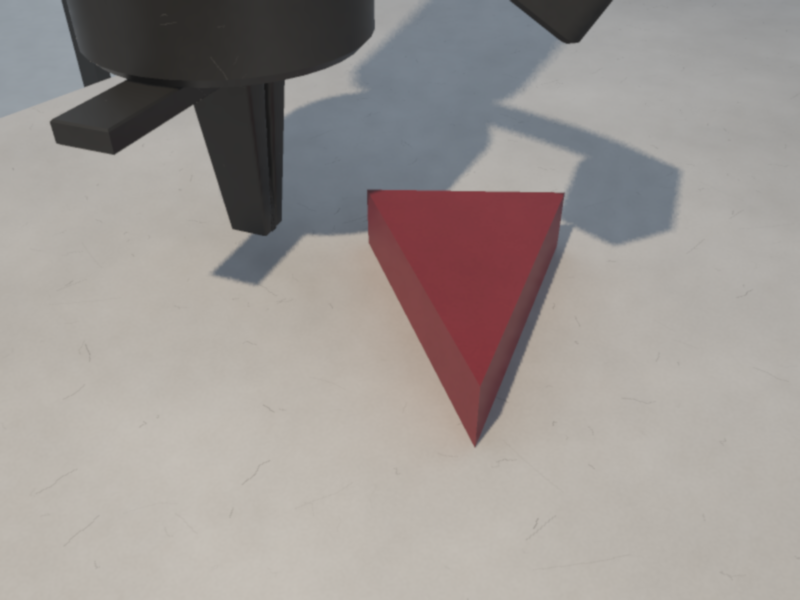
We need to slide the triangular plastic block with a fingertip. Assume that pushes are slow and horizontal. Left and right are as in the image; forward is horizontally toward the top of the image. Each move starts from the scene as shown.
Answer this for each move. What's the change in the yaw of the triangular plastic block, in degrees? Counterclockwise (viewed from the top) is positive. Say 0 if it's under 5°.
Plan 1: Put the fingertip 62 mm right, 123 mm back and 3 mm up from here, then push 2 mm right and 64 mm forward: 0
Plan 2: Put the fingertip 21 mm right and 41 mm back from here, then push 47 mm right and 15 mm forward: 0
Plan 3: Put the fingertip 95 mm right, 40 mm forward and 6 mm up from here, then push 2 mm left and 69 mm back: -39
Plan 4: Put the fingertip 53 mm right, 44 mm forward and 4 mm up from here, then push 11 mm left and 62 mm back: 28
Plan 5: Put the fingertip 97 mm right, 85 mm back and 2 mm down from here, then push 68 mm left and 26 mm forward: -47
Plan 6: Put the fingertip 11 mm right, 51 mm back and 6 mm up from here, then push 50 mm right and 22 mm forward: 0
